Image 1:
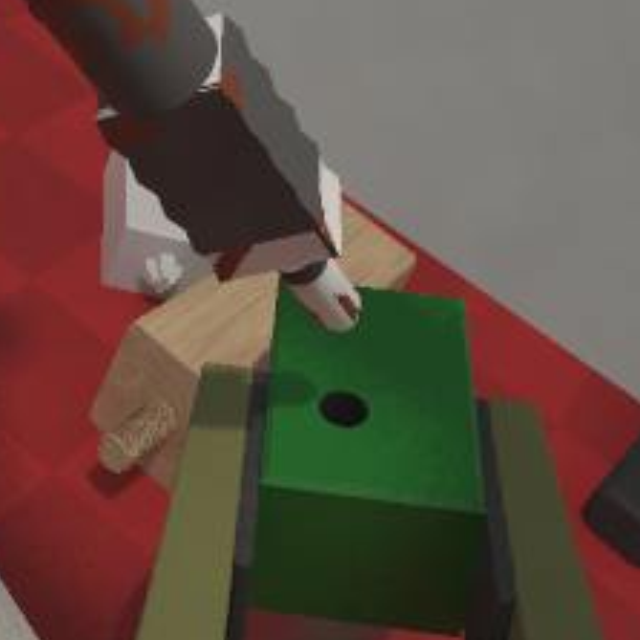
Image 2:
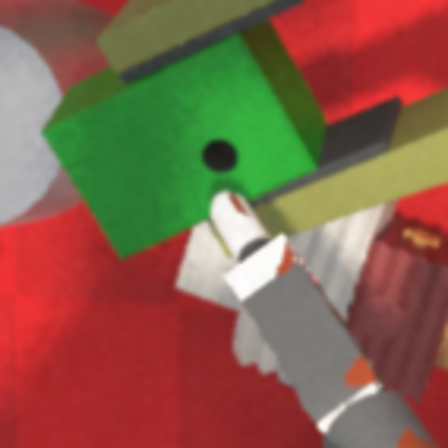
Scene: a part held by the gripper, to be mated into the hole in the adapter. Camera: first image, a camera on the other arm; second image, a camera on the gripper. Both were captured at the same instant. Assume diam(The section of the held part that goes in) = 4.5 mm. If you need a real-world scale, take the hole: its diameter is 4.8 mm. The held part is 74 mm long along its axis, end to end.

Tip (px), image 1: (344, 318)
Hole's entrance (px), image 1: (343, 408)
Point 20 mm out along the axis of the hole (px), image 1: (367, 241)
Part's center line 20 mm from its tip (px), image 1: (256, 197)
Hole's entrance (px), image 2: (220, 156)
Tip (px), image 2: (223, 201)
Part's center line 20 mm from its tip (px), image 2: (292, 311)
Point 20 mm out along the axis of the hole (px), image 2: (195, 227)
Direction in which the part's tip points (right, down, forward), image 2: [-0.43, -0.53, 0.74]
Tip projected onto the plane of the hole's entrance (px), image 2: (236, 158)
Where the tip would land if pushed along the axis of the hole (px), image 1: (330, 420)

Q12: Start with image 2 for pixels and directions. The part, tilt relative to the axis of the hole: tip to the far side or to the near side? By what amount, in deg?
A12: 5° to the near side

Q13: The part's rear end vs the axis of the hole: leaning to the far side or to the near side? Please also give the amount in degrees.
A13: 5° to the far side

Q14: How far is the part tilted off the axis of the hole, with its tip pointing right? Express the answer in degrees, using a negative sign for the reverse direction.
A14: -33

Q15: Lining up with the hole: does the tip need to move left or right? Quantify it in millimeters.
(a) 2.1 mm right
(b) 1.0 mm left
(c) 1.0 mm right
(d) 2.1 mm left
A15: d

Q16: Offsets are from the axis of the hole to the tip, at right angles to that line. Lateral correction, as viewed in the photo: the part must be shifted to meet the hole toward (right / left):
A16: Left

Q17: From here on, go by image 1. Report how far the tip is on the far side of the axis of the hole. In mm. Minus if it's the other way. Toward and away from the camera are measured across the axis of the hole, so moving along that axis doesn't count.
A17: -1.9
